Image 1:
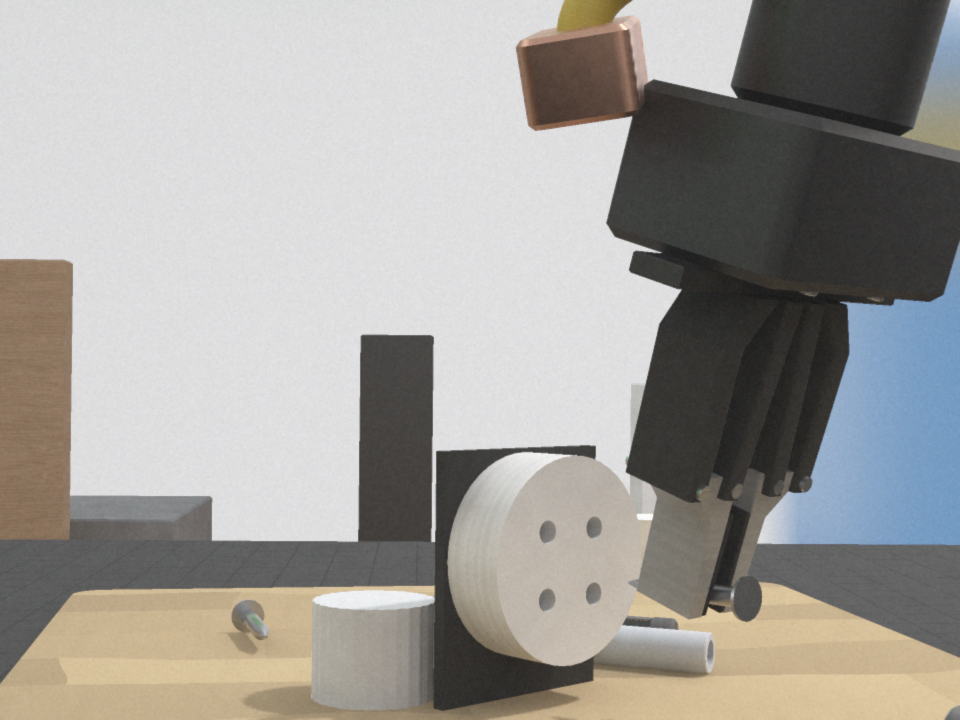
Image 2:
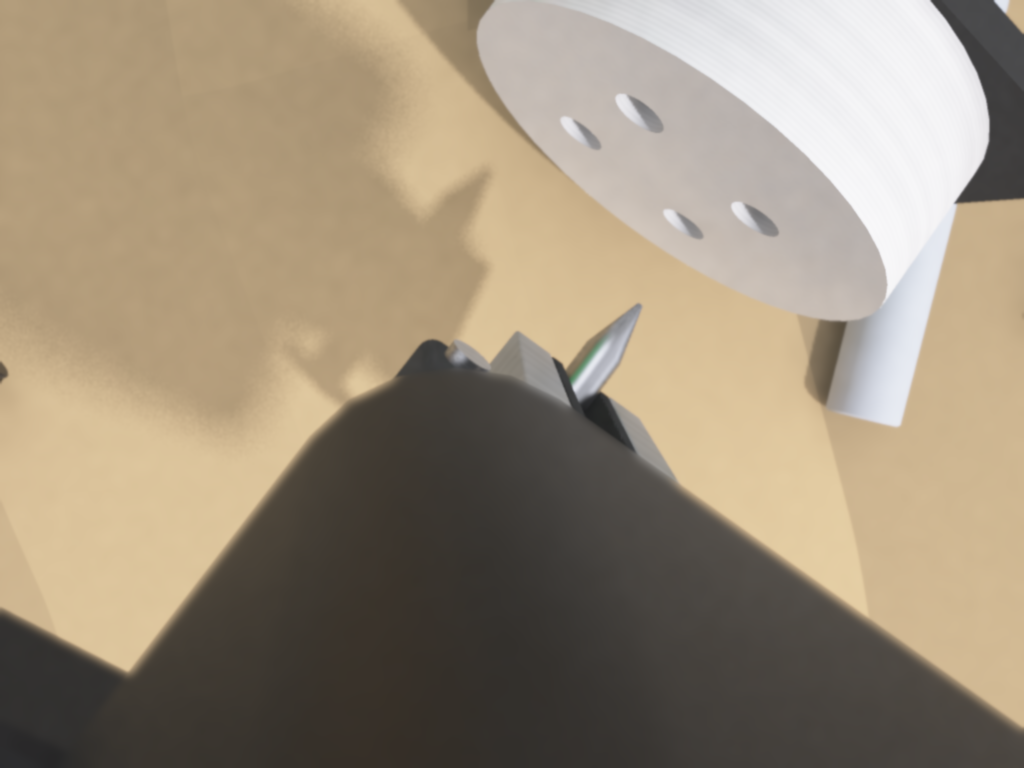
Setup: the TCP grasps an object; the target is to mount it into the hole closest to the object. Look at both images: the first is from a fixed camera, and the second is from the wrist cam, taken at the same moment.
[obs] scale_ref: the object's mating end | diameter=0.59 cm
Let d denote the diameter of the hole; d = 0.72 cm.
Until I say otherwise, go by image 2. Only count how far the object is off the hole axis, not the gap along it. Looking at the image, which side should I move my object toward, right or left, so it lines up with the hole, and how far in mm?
Left, 1.8 mm
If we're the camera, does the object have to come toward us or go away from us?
away from us
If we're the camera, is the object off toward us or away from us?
toward us
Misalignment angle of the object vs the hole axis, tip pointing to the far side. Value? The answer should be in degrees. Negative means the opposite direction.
1
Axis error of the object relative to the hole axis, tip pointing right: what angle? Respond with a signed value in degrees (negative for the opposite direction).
1
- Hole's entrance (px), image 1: [593, 593]
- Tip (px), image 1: [628, 582]
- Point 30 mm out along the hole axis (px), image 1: [667, 605]
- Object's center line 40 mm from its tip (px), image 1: [730, 596]
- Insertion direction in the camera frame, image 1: [-0.68, 0.00, 0.73]
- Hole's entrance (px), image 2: [683, 224]
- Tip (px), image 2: [640, 304]
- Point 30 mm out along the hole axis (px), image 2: [566, 385]
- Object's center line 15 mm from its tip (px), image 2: [577, 387]
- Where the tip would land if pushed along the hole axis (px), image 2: [699, 223]
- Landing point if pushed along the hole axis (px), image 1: [593, 577]
